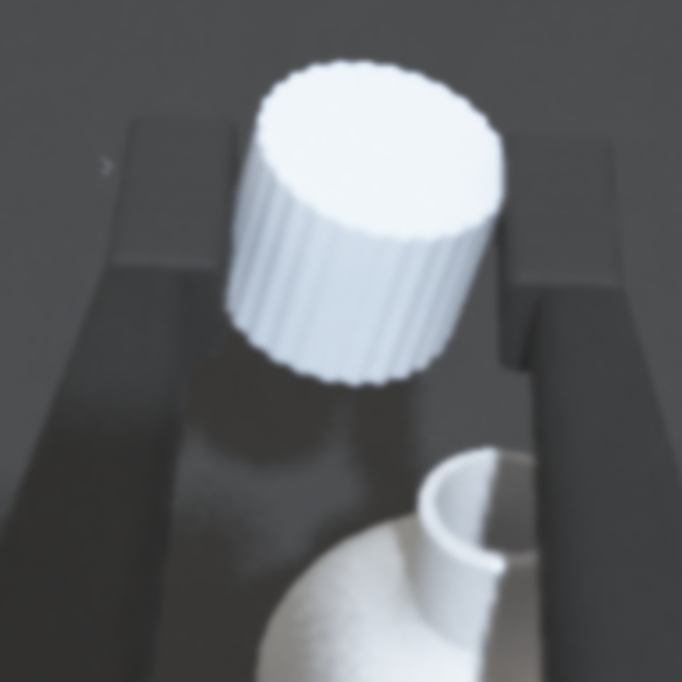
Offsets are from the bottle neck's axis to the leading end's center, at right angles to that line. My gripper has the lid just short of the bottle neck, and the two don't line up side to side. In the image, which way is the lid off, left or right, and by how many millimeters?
Left, 14 mm
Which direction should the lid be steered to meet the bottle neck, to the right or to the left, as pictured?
It should be steered to the right.
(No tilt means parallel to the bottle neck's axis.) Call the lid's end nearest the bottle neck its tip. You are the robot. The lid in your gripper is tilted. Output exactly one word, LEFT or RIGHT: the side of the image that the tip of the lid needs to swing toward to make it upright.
RIGHT
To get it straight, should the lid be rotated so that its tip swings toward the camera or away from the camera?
Toward the camera
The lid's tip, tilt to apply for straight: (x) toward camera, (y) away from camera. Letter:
x
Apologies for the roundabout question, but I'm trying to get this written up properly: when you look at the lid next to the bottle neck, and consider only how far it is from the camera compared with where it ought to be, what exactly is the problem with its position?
It's too far from the camera
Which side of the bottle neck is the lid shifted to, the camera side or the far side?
The far side, 18 mm.
